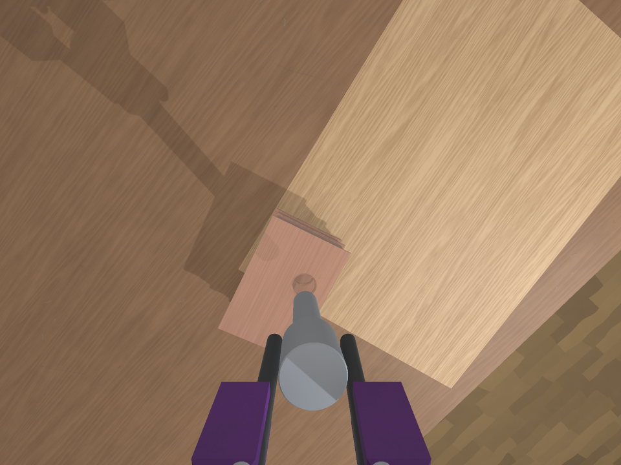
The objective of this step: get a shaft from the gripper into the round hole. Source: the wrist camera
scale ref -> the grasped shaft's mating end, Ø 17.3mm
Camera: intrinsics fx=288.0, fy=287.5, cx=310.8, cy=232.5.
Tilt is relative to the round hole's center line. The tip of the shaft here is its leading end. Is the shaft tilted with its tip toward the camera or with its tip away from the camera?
It's tilted 9° with its tip away from the camera.
